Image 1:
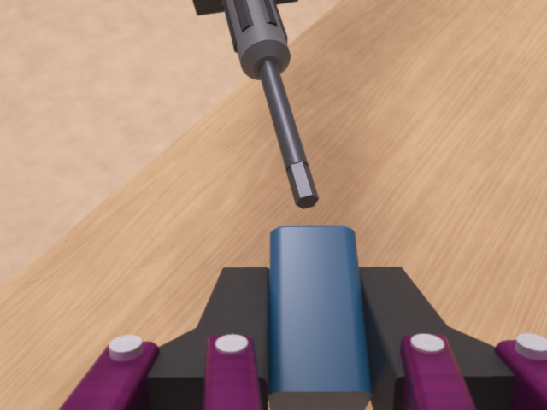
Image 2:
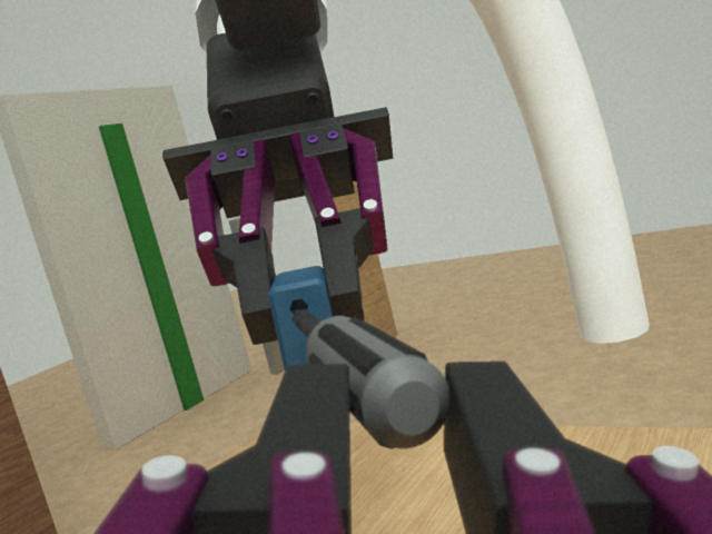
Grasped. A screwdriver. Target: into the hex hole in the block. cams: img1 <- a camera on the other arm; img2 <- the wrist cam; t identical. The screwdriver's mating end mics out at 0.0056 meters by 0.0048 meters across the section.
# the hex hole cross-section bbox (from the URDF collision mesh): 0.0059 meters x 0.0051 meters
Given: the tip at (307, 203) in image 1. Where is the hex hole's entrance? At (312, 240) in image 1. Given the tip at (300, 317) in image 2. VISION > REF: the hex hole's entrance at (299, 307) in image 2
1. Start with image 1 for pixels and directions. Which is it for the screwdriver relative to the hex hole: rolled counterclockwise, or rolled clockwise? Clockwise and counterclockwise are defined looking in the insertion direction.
Clockwise

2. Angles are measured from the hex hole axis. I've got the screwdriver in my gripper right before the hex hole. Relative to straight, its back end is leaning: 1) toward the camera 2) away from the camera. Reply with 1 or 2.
1

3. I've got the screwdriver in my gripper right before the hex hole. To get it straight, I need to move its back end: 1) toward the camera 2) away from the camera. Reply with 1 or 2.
2

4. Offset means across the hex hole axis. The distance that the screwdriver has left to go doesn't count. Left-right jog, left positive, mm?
-1 mm

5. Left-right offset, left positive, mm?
1 mm

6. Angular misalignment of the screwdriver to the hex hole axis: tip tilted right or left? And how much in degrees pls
Right, 12 degrees

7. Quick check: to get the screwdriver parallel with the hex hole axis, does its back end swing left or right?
Right

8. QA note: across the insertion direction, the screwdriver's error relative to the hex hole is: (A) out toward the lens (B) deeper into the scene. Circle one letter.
B

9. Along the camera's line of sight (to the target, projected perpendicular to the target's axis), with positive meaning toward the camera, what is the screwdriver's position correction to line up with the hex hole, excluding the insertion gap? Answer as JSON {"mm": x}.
{"mm": 1}
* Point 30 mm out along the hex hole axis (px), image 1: (307, 137)
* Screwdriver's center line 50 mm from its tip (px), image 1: (265, 58)
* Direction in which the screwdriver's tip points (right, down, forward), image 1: [0.20, 0.81, -0.54]
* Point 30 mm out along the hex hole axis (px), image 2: (295, 328)
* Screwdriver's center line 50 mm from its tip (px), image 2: (339, 348)
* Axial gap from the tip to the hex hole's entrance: 1.1 cm
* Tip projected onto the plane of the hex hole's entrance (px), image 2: (301, 310)
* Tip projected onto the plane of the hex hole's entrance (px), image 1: (309, 243)

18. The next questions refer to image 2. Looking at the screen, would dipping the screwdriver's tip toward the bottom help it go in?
No

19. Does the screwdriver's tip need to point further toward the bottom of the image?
No

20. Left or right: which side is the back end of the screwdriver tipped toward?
Right

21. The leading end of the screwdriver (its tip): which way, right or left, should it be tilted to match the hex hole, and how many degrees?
Right, 11°
